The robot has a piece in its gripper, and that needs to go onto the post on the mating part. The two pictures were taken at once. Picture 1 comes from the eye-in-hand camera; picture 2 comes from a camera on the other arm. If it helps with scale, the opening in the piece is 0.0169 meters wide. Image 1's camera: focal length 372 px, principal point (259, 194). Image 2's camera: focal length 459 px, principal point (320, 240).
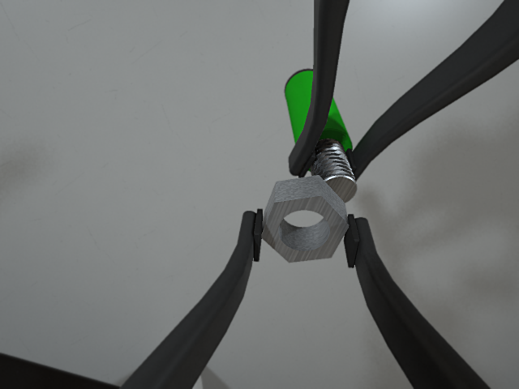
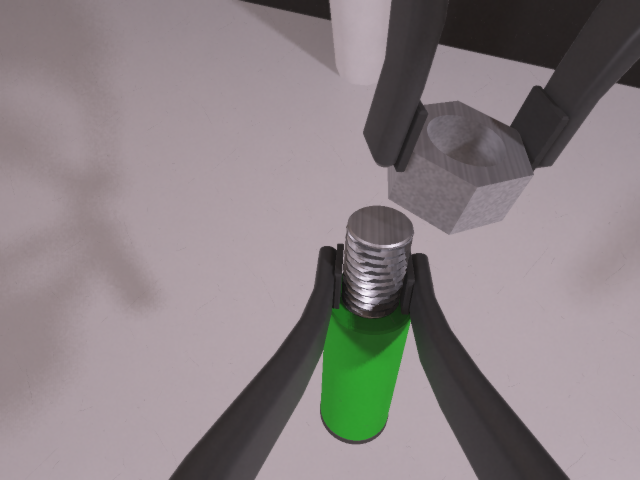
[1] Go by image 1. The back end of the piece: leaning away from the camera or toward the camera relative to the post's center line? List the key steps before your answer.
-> If it were straight, the piece would be seen about 44° from end-on
It's seen about 34° from end-on
Its back end leans 44 - 34 = 10° toward the camera, so its leading end points away from the camera
Answer: Toward
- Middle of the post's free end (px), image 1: (337, 191)
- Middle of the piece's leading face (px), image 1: (303, 208)
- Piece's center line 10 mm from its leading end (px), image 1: (303, 224)
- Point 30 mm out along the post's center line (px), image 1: (355, 253)
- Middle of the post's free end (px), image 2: (380, 224)
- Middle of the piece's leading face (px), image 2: (442, 188)
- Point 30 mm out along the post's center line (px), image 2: (398, 101)
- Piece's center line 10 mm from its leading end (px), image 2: (459, 153)
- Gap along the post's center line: 8.0 mm
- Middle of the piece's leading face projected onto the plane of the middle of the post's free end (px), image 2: (435, 215)
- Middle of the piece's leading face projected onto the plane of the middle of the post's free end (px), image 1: (300, 193)

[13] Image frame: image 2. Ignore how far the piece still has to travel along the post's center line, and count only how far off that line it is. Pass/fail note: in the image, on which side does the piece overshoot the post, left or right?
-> Right
